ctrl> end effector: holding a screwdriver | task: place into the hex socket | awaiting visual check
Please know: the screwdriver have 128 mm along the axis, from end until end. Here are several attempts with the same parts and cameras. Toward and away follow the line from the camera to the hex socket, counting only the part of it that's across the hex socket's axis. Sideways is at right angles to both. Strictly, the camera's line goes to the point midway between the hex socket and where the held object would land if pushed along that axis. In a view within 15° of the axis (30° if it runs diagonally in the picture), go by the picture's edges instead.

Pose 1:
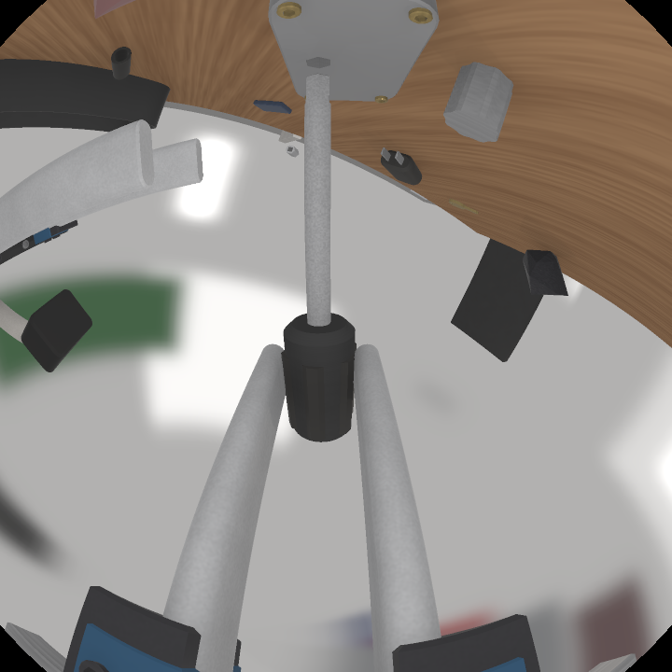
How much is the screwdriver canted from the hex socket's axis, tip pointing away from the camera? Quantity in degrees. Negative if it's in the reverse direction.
0
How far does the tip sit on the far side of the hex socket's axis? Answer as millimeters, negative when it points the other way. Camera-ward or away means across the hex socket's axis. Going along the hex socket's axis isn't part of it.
0.2
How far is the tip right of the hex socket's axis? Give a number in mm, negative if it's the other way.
0.0
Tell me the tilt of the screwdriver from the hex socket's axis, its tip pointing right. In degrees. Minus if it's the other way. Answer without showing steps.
0

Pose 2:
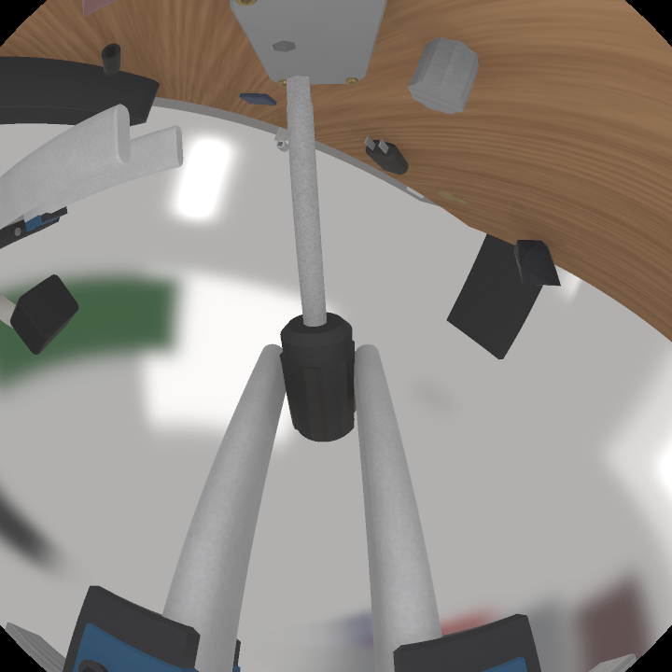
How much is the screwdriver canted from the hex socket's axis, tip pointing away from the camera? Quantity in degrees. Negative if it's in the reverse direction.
1
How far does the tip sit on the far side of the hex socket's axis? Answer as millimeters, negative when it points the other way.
-3.6
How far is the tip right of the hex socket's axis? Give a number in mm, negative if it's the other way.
4.8
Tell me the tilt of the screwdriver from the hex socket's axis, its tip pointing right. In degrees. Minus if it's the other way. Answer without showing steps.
-3

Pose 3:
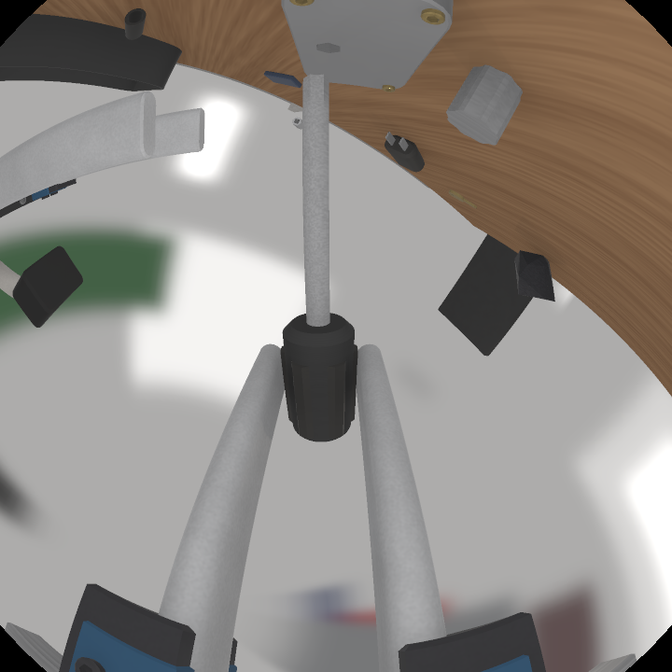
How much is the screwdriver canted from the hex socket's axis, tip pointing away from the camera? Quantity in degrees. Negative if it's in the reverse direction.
6
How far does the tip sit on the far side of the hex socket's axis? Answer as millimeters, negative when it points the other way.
0.3
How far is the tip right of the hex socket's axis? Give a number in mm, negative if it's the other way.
-2.2
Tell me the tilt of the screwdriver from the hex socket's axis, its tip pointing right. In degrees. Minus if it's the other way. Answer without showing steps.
-6

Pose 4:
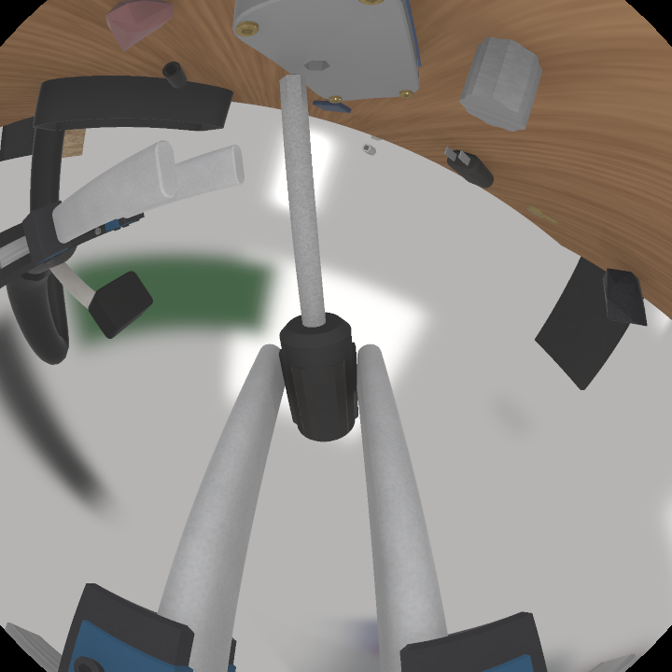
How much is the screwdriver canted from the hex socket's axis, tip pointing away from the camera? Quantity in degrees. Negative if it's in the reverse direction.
0
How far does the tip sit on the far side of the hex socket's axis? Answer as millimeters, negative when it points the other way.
-0.6
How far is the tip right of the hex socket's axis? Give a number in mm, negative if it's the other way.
-7.3
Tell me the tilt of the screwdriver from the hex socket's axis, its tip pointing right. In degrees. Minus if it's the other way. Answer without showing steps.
-3

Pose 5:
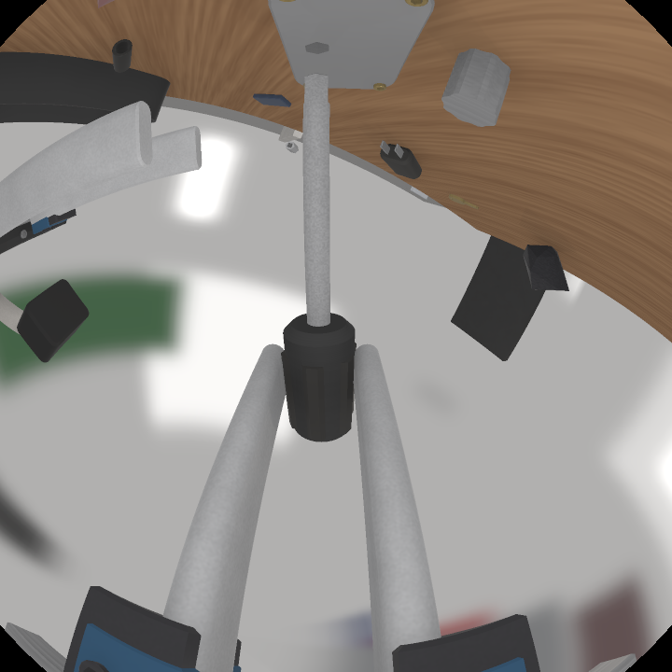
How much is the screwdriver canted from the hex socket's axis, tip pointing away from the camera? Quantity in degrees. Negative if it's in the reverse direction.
0
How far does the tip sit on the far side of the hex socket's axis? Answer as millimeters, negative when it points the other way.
0.0
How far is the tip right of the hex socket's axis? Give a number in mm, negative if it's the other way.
0.0
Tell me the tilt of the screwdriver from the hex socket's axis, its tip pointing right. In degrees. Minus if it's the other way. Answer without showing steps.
0

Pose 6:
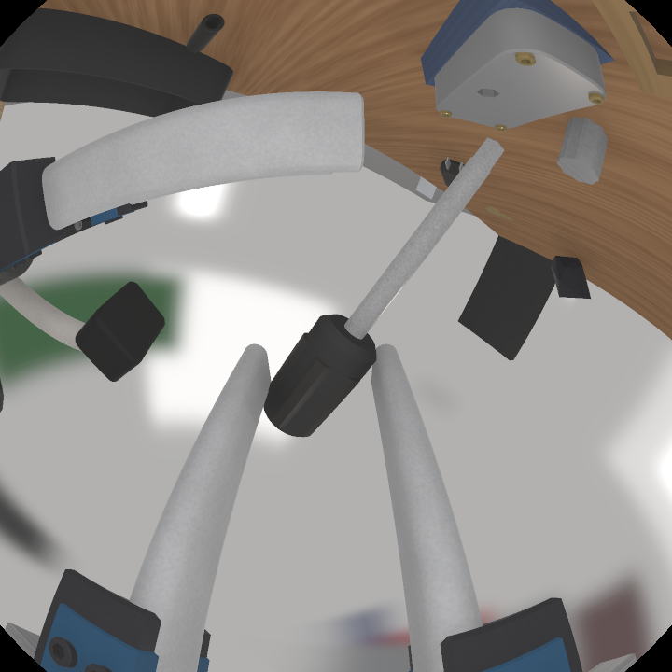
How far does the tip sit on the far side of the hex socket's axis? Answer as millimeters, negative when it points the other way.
-3.0
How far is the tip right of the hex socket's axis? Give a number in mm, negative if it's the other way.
1.5
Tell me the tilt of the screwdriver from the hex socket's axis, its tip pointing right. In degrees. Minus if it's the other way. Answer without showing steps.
29

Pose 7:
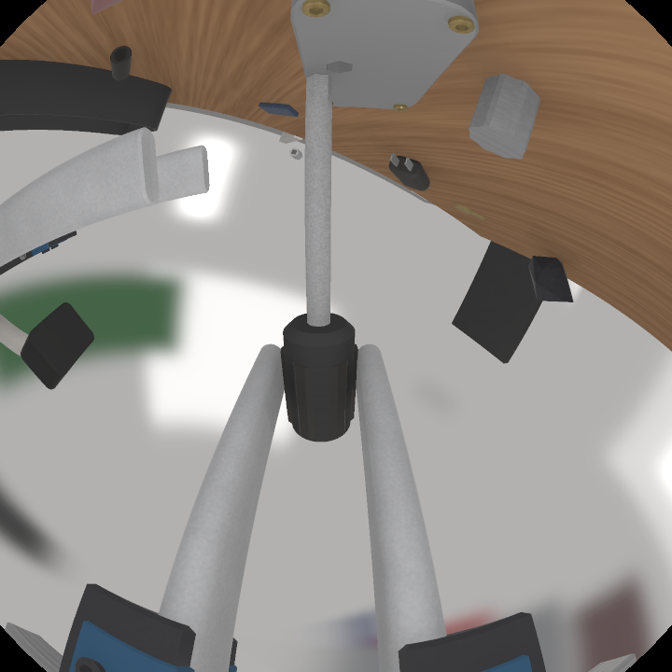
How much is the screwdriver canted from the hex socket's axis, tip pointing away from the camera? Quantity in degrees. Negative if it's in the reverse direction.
0
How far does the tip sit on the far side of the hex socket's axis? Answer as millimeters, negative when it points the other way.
6.7
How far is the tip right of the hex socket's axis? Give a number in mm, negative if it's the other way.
-5.7
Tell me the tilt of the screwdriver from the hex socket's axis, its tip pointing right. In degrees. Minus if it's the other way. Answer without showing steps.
1

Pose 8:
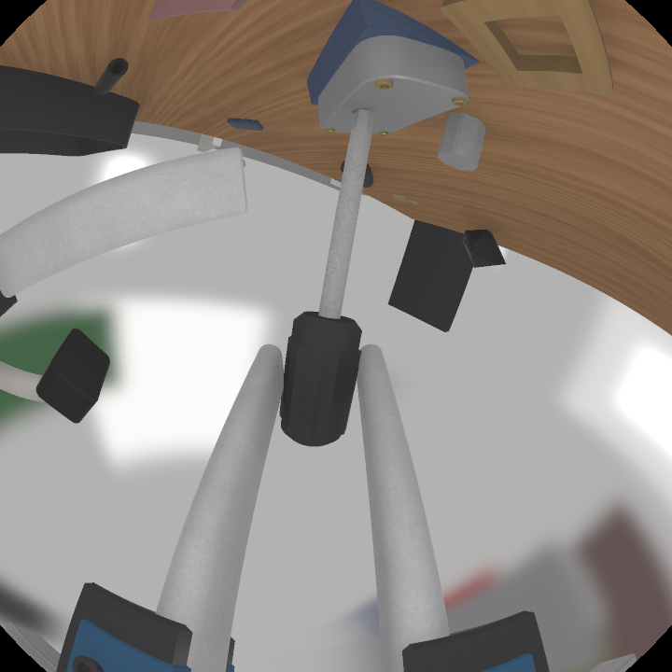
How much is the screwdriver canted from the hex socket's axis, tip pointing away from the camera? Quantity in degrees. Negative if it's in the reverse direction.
17
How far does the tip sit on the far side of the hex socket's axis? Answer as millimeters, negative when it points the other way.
-0.8
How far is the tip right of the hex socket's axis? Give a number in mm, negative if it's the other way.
1.3
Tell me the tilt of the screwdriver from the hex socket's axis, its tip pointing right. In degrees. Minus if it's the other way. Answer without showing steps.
11
